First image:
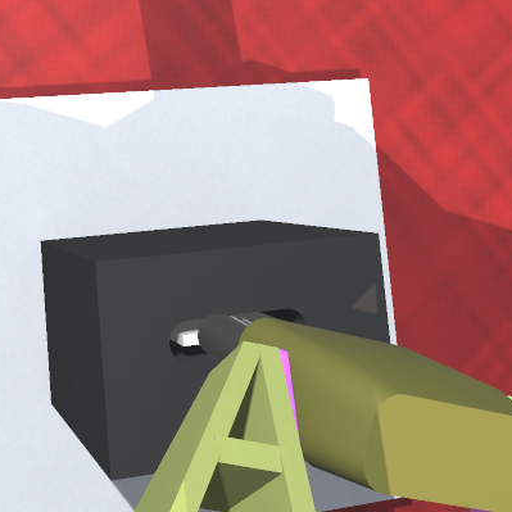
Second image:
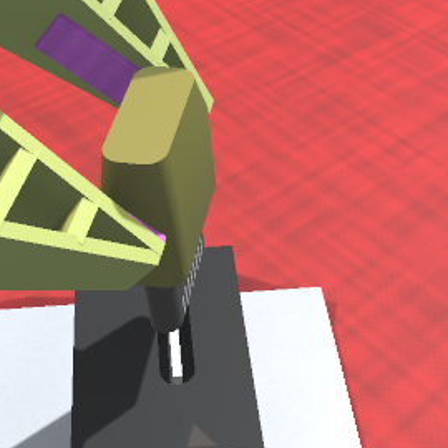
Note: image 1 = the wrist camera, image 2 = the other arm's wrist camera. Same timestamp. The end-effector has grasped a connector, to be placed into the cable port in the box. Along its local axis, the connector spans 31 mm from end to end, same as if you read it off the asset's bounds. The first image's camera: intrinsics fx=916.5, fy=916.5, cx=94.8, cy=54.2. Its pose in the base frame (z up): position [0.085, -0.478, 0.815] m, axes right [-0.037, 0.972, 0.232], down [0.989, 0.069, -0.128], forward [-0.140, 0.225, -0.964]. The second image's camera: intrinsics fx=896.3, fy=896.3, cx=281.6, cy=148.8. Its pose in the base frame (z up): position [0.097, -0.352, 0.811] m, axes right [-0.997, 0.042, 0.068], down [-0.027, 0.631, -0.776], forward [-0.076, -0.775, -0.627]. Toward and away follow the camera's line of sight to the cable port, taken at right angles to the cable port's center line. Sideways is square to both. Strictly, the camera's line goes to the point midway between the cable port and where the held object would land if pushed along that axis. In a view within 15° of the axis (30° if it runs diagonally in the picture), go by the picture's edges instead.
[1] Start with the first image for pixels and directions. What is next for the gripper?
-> Tilt the connector's tail end 3.7 deg toward the top of the picture and 6.0 deg to the near side, pivoting on its tip. Roll it 17.8 deg counterclockwise, as seen from its tail end. Shift the connector 1 mm to the far side. Then guide it straight in.
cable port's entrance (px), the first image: [239, 335]
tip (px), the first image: [266, 344]
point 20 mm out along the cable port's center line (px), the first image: [317, 369]
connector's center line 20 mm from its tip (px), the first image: [375, 407]
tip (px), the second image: [179, 282]
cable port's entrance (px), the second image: [174, 333]
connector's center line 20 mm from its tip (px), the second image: [161, 179]
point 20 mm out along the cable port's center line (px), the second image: [173, 233]
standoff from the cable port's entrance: 10 mm
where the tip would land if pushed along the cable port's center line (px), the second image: [179, 329]
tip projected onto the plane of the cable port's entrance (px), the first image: [232, 329]
